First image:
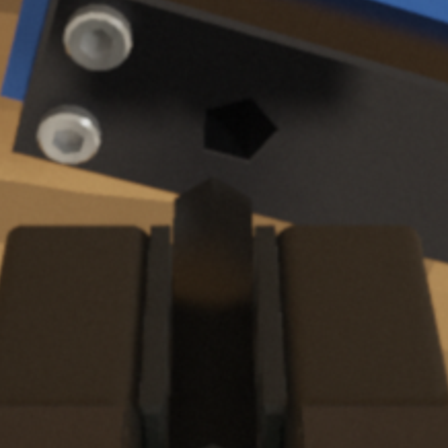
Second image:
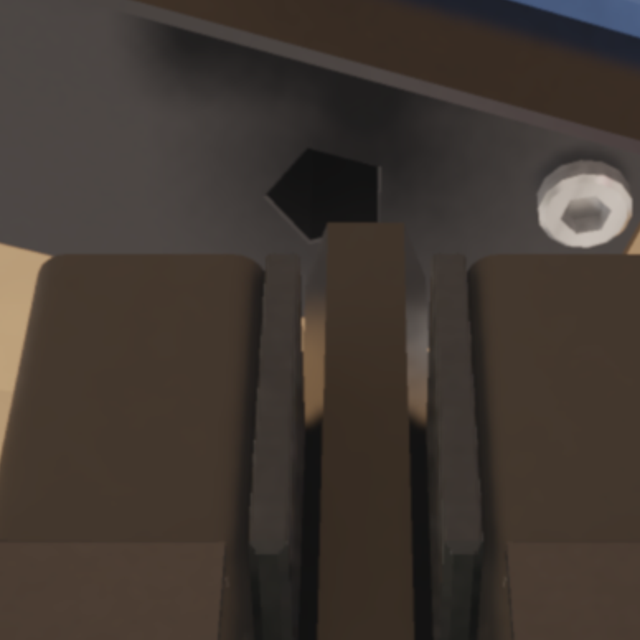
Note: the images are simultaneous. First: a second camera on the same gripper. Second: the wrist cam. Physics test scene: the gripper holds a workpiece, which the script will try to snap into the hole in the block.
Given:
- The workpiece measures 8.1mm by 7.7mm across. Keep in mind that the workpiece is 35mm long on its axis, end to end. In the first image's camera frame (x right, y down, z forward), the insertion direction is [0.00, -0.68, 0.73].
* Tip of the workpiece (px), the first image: [212, 208]
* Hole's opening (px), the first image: [237, 130]
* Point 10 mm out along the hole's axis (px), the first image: [239, 187]
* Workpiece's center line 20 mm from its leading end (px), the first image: [212, 346]
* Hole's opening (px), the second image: [328, 197]
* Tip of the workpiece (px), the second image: [365, 262]
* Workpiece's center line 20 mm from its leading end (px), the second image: [365, 483]
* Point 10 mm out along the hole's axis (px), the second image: [325, 288]
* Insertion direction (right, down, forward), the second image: [0.00, -0.68, 0.73]
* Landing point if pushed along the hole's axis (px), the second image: [365, 168]
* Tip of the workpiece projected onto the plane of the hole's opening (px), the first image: [212, 149]

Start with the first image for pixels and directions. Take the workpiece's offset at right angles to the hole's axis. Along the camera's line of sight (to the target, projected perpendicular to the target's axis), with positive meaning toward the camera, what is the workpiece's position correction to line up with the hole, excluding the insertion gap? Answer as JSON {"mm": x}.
{"mm": 2}

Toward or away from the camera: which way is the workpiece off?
Away from the camera

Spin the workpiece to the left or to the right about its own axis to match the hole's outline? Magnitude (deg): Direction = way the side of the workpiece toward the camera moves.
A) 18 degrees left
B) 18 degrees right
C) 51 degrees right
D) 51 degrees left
B

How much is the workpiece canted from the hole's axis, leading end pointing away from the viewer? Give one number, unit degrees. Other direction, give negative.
0

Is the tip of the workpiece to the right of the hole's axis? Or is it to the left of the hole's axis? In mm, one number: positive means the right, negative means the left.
-3

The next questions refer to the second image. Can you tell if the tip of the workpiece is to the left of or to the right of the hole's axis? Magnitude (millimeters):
Right, 3 mm

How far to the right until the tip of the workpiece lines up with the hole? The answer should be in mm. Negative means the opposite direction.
-3
